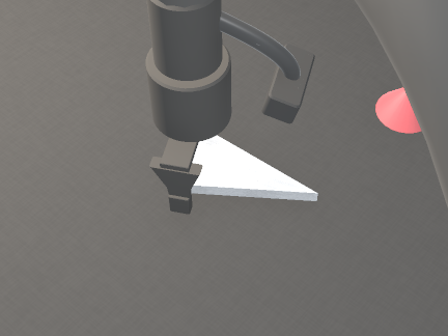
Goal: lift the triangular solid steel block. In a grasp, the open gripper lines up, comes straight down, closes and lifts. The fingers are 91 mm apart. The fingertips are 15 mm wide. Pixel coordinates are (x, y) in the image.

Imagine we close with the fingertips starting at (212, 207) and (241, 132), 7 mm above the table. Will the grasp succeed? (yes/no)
yes
